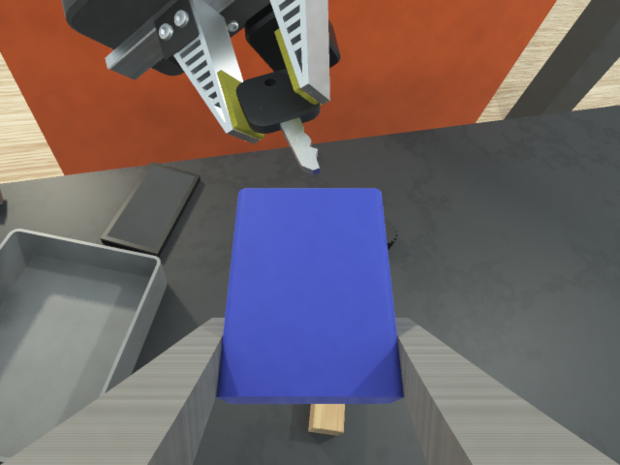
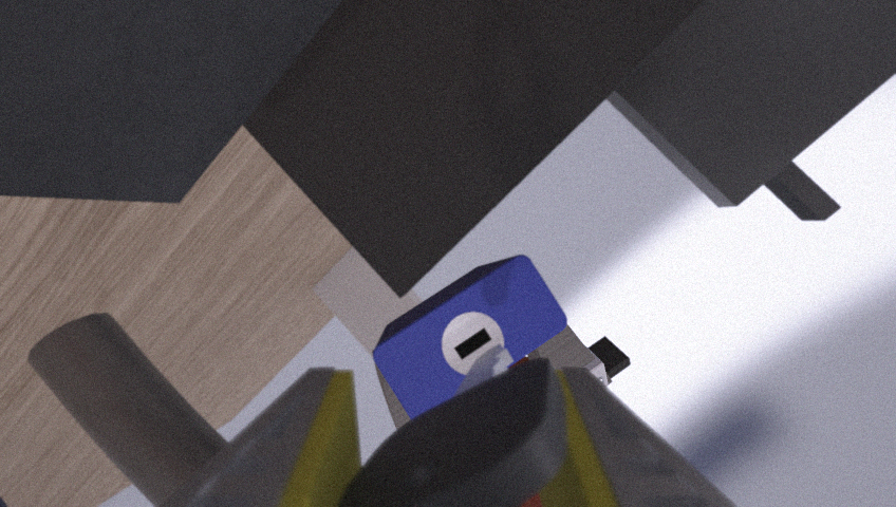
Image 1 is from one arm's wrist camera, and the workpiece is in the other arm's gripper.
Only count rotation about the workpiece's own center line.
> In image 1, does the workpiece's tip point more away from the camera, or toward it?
toward

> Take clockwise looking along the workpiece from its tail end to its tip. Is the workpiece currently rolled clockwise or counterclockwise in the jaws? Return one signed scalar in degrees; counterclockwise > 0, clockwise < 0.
31

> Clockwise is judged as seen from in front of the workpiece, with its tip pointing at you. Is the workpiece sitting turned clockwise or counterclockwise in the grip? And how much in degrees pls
31° clockwise
